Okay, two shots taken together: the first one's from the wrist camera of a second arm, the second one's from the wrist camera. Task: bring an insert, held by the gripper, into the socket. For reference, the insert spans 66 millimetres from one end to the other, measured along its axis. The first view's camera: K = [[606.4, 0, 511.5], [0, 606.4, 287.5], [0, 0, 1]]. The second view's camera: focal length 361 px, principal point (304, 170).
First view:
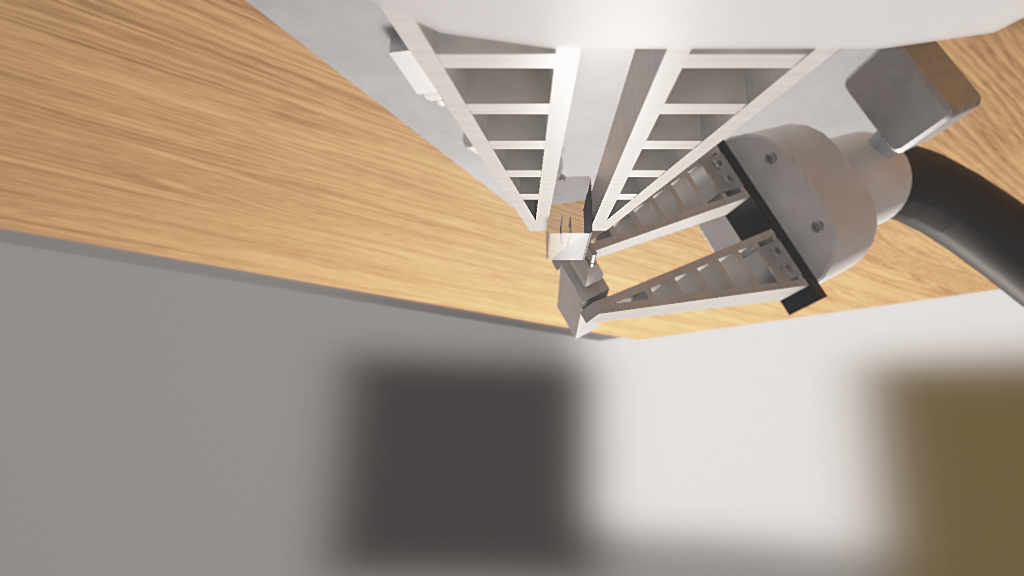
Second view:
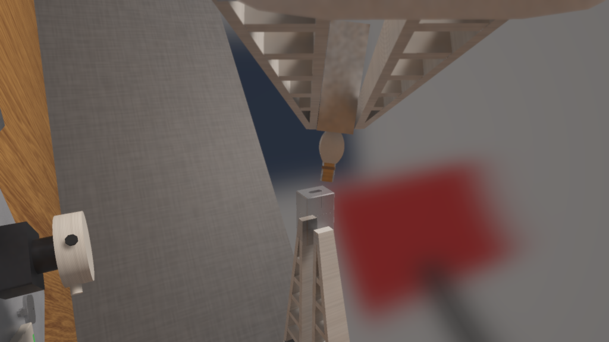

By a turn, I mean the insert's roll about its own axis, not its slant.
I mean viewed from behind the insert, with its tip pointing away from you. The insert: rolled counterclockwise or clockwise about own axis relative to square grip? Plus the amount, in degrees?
counterclockwise, 0.2 deg

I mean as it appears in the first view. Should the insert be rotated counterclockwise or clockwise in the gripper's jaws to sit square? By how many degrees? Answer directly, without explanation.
counterclockwise, 0.2 deg

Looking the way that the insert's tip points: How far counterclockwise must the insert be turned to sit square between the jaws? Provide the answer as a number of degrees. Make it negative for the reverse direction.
-0.2
